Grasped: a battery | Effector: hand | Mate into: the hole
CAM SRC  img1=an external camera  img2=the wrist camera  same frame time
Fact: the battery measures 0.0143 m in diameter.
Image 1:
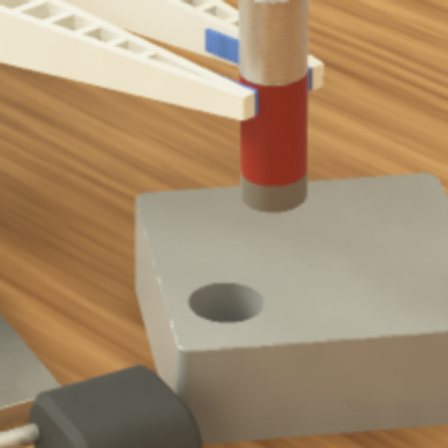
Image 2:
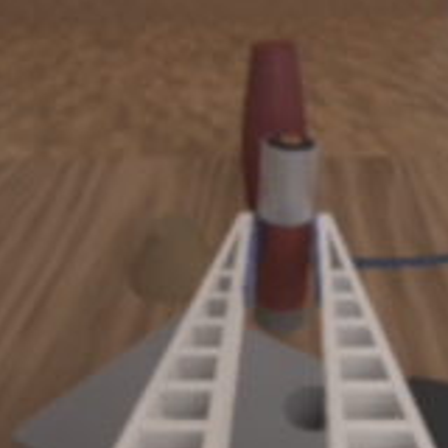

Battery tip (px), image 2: (278, 318)
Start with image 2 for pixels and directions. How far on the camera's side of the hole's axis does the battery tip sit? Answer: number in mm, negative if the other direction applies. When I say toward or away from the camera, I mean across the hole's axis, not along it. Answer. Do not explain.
-4
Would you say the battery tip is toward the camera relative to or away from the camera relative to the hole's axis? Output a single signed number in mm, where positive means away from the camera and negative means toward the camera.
4
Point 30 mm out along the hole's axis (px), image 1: (230, 183)
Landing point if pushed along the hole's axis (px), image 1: (269, 294)
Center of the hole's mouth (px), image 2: (313, 407)
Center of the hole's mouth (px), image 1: (226, 302)
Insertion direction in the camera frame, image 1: [0.01, 0.80, 0.59]
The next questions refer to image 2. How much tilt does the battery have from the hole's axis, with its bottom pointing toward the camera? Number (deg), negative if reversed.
0
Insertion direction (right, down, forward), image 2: [0.00, 0.97, 0.25]
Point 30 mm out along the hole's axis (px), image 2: (314, 310)
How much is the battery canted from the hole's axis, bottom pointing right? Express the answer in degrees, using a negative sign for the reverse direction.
-4
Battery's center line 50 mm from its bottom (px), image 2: (290, 142)
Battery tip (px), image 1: (273, 196)
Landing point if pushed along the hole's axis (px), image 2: (279, 397)
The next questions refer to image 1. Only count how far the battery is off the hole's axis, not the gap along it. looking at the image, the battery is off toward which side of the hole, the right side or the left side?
the right side
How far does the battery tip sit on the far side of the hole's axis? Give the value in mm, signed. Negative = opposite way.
4
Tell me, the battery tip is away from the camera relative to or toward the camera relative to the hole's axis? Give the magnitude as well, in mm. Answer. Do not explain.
Away, 4 mm
